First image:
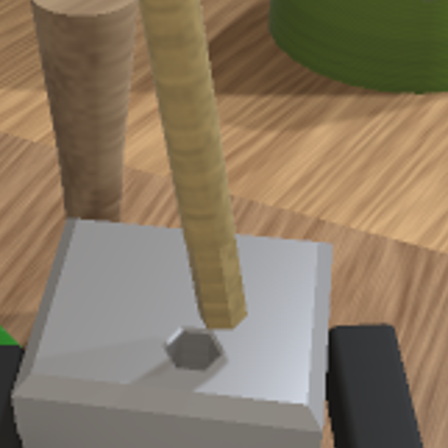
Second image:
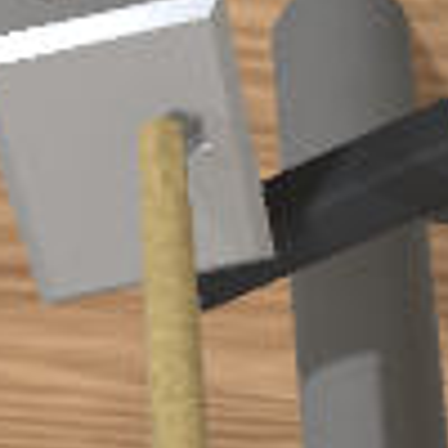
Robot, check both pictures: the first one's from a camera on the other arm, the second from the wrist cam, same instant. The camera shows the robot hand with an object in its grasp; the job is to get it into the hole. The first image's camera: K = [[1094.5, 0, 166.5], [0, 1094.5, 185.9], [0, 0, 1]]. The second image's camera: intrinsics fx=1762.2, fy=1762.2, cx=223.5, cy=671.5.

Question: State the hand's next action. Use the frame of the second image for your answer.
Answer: Swing the object's rear end 2 degrees to the right and 9 degrees toward the viewer, pivoting on its tip. Shift the object 1.6 mm to the right and 2.4 mm away from the viewer. Then slide it straight in.
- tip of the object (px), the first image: (223, 316)
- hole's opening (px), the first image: (193, 348)
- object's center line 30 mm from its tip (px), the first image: (174, 30)
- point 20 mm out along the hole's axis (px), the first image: (194, 188)
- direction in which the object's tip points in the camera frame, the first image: [0.15, 0.78, 0.60]
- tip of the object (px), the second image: (161, 134)
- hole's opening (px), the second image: (179, 137)
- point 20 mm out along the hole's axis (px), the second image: (196, 259)
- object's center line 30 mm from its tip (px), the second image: (176, 378)
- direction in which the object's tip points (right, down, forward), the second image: [-0.06, -0.82, 0.57]
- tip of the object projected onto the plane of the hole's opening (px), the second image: (159, 115)
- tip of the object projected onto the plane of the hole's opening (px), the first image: (222, 340)
